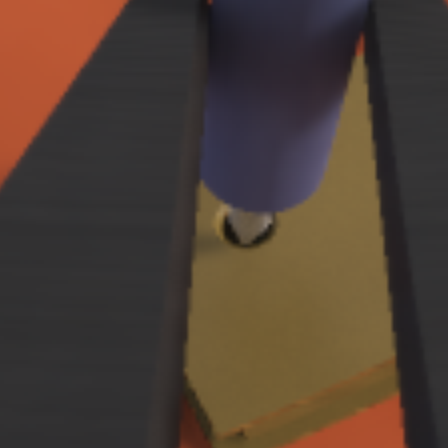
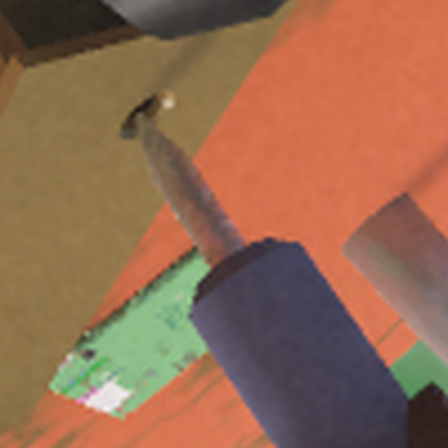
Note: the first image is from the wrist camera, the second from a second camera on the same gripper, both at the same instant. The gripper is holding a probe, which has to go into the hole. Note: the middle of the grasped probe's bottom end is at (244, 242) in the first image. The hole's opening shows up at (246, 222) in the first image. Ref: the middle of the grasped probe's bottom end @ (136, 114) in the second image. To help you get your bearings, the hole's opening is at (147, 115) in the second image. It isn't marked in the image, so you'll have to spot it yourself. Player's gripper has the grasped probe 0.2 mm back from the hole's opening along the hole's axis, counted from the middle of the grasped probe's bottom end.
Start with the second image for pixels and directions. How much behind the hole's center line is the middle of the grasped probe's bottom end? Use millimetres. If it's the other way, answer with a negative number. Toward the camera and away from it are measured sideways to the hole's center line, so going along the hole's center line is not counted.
-2.5
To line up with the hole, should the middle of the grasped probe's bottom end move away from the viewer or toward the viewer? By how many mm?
2.5 mm away
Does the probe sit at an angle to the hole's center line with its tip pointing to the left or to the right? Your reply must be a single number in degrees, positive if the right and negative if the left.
6.0
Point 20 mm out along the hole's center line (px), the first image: (239, 130)
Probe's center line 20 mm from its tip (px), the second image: (248, 286)
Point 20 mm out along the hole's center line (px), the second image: (274, 269)
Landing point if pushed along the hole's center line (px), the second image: (135, 112)
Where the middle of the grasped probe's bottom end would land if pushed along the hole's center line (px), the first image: (244, 243)
